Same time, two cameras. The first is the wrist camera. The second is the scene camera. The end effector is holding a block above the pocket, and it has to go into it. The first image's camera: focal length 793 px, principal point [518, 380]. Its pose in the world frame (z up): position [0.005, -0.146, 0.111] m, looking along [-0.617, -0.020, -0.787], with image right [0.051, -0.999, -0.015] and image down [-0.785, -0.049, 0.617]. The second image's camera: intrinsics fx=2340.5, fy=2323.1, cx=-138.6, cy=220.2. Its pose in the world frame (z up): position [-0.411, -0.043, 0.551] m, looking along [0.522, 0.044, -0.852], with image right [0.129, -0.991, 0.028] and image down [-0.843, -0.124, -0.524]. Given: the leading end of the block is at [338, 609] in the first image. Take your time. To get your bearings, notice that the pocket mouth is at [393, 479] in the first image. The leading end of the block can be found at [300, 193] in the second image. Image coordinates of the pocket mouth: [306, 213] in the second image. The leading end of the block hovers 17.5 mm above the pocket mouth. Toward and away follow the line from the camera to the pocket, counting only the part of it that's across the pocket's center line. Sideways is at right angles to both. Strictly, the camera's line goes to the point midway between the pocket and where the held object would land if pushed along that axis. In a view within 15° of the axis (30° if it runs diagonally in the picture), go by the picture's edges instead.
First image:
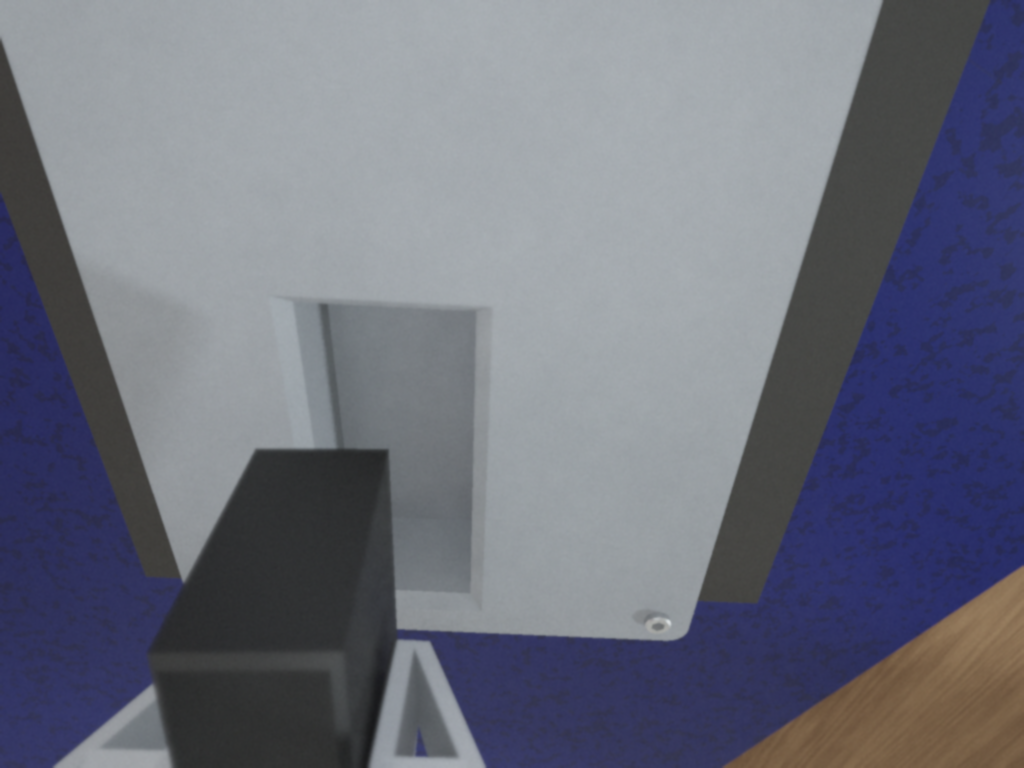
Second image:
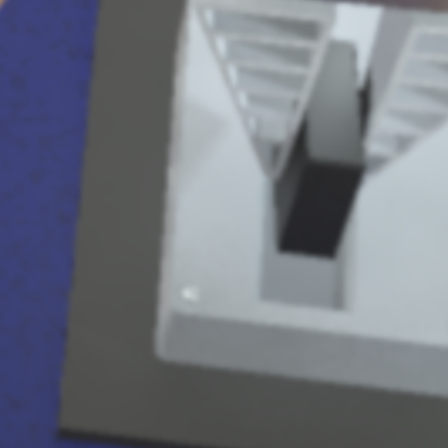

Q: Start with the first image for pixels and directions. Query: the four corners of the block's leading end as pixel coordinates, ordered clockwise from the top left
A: [266, 451], [382, 451], [396, 740], [301, 741]
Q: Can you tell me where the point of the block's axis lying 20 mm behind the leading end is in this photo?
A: [305, 742]
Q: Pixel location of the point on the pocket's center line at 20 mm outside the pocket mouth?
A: [369, 600]
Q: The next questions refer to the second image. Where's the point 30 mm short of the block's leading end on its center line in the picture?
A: [328, 107]
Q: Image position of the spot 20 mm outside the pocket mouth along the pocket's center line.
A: [321, 172]
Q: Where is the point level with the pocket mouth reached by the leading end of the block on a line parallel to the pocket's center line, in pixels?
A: [288, 229]
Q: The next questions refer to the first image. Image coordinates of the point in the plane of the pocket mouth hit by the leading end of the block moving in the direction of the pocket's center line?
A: [361, 506]
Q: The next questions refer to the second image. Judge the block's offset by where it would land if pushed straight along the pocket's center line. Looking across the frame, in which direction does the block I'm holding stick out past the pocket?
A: To the left.
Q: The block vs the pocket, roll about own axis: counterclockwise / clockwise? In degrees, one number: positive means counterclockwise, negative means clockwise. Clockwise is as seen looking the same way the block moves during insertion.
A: 1
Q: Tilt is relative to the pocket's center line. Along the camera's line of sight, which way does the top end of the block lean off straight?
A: Away from the camera
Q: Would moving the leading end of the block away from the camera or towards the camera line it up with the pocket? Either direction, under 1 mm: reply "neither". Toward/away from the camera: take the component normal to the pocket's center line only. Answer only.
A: away
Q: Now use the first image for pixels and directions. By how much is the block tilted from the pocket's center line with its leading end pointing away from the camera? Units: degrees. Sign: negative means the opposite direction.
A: 14
